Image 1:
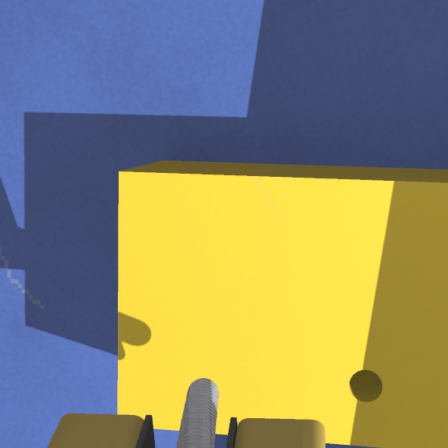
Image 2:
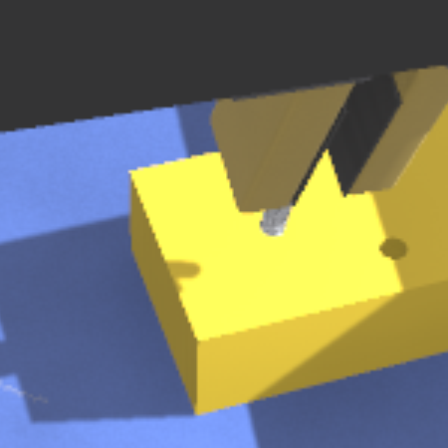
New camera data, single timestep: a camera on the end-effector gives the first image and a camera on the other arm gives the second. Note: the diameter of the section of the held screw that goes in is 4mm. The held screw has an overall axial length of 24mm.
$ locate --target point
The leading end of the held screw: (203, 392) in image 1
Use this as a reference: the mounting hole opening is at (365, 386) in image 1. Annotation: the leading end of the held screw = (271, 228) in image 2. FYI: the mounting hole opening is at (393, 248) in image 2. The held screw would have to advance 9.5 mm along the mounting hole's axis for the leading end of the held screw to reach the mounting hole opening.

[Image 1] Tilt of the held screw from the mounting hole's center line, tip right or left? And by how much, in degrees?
11 degrees left
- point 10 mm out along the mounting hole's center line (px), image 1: (365, 422)
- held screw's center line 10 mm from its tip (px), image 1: (196, 434)
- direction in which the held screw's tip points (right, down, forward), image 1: [-0.08, -0.07, 0.99]
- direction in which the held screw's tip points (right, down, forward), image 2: [-0.23, 0.70, 0.68]
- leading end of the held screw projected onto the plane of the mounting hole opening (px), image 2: (269, 268)
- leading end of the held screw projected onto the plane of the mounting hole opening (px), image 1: (220, 361)

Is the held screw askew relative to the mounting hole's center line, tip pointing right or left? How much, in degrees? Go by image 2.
10 degrees left

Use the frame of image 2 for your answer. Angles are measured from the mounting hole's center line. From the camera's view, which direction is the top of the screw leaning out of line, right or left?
Right

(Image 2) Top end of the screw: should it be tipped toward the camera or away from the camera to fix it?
toward

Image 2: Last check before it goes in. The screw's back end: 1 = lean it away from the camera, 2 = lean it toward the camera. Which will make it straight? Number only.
2
